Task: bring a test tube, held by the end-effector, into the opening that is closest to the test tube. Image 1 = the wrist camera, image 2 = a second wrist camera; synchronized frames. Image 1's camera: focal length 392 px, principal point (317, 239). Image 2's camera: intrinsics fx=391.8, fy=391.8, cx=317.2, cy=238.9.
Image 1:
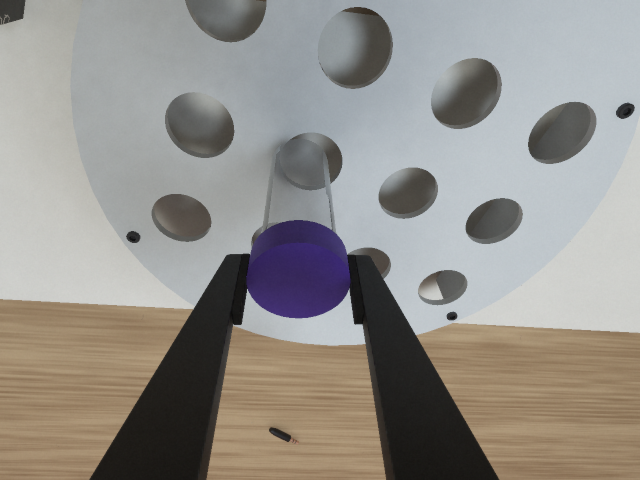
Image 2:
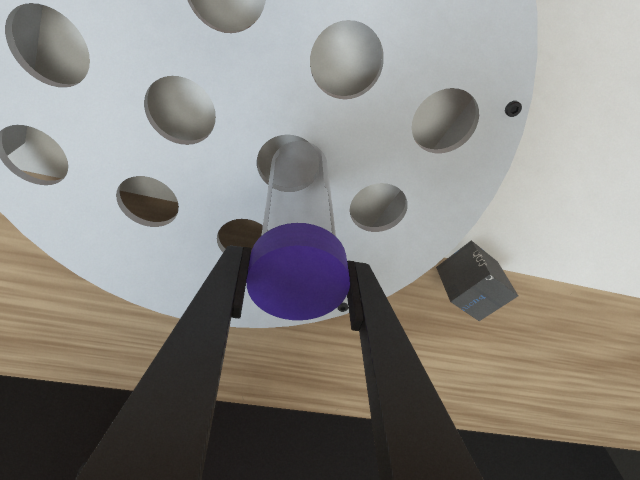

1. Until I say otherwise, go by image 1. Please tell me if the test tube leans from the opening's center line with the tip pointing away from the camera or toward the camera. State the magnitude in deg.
0°

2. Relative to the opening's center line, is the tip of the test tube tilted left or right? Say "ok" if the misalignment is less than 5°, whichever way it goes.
ok

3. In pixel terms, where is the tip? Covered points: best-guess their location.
(299, 164)

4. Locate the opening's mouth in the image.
(310, 162)

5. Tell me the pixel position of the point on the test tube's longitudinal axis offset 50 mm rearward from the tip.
(299, 227)

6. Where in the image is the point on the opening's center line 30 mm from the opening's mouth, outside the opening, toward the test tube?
(312, 196)

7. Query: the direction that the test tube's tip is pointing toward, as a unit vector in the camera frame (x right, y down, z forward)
[-0.03, -0.61, 0.79]

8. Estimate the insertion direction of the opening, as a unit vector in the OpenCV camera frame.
[-0.03, -0.61, 0.79]

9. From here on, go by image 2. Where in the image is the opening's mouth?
(288, 164)

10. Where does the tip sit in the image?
(299, 166)

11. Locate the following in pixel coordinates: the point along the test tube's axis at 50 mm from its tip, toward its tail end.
(298, 229)

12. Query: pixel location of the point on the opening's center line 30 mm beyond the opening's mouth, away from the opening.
(286, 198)

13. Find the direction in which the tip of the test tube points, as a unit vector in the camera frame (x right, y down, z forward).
[-0.03, -0.61, 0.79]

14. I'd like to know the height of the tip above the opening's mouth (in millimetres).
1.1 mm

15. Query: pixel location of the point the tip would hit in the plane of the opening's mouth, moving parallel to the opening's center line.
(299, 165)

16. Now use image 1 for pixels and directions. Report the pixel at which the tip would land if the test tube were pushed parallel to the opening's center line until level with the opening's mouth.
(299, 163)

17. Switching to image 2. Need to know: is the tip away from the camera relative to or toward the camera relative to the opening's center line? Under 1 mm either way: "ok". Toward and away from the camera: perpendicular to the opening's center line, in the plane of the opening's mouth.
ok
